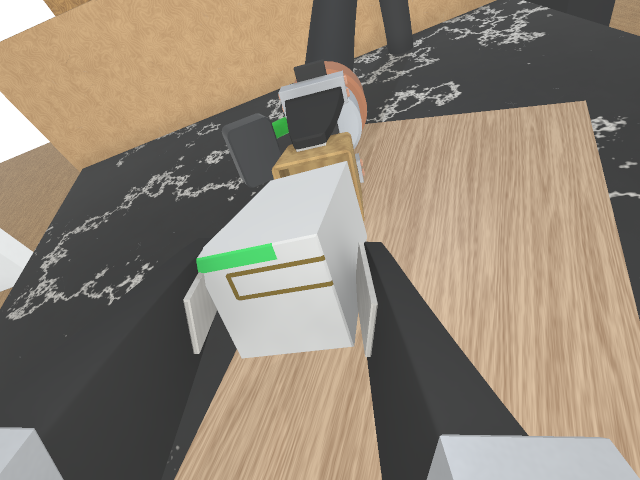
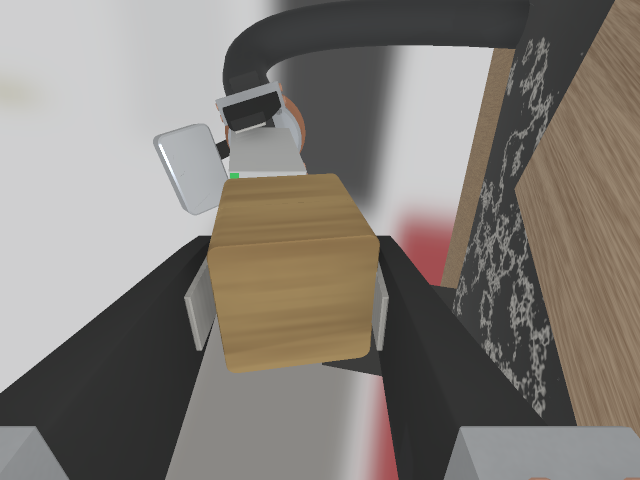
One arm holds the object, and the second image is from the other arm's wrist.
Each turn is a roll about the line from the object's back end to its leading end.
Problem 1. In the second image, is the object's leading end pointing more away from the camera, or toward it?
Toward
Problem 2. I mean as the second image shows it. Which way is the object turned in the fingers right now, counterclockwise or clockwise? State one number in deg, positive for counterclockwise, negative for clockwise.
-18
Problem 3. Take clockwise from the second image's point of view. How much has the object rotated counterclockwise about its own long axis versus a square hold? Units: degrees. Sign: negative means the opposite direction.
-18
